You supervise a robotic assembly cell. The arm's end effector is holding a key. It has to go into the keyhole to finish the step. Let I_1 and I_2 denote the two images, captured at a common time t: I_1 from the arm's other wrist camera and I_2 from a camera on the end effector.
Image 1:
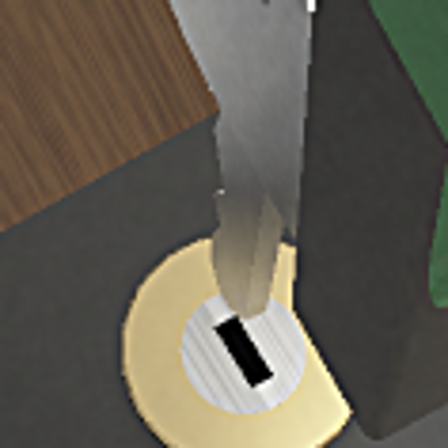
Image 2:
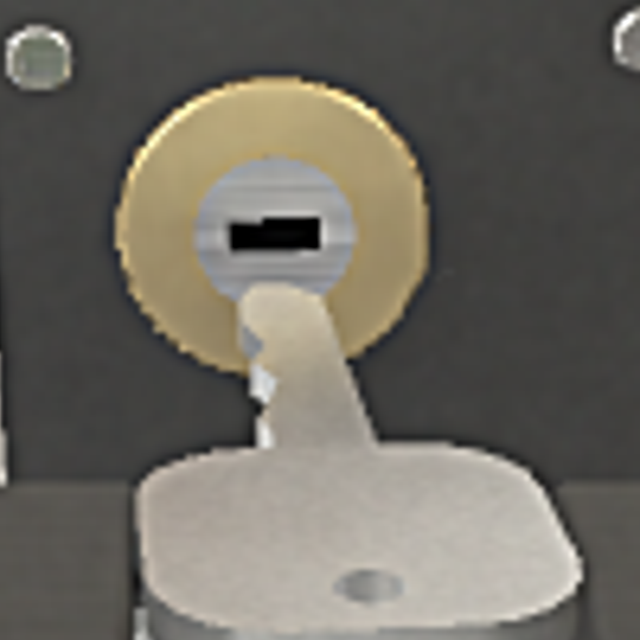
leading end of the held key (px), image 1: [234, 293]
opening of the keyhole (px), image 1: [243, 351]
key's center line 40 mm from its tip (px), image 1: [264, 63]
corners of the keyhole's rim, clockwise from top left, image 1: [213, 327], [236, 314], [274, 376], [251, 389]
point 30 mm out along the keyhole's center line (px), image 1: [248, 203]
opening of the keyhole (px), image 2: [274, 235]
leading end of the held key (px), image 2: [269, 299]
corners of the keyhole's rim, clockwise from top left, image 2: [227, 220], [320, 217], [320, 250], [229, 253]
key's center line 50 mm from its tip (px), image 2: [364, 602]
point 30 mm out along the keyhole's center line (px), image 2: [282, 368]
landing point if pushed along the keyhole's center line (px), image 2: [267, 244]
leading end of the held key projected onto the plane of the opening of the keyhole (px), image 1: [234, 350]
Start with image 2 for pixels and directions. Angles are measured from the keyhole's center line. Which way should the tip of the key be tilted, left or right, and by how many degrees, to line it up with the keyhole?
Right, 5 degrees
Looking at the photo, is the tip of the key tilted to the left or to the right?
To the left.
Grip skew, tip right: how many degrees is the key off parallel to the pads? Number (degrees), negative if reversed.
-5
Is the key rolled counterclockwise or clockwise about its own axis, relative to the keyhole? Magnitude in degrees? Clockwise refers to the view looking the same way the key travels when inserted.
clockwise, 2 degrees
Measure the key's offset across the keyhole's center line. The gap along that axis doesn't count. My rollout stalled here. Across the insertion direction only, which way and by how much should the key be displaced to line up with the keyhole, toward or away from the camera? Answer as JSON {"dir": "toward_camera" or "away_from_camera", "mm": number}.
{"dir": "toward_camera", "mm": 0.8}
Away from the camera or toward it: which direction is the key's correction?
Toward the camera.
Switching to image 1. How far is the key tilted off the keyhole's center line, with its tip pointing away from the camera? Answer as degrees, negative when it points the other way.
+4
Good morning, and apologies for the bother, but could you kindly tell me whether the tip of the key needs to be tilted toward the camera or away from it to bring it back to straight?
Toward
